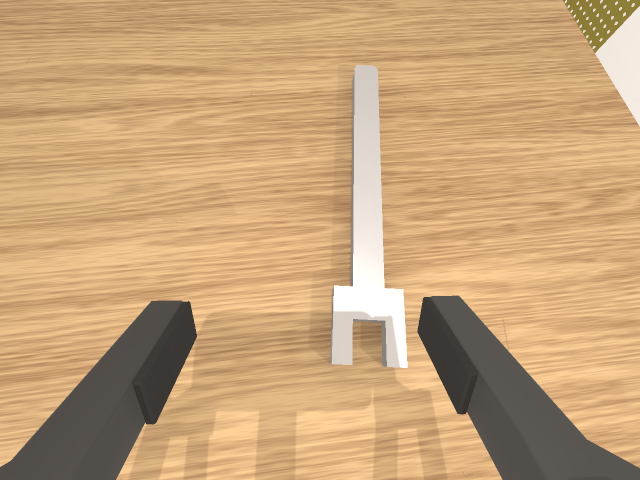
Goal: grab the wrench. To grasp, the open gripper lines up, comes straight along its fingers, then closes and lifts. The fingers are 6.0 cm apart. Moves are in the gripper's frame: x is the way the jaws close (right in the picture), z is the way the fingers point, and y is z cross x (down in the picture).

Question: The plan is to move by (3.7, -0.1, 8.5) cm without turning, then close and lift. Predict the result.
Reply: It's held firmly, and lifts cleanly.

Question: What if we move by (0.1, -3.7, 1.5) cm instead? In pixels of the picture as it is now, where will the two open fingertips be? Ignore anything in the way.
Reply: (193, 164) and (422, 164)

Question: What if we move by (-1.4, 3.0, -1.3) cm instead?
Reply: (141, 444) and (369, 436)

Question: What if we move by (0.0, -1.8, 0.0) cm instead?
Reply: (182, 258) and (429, 256)
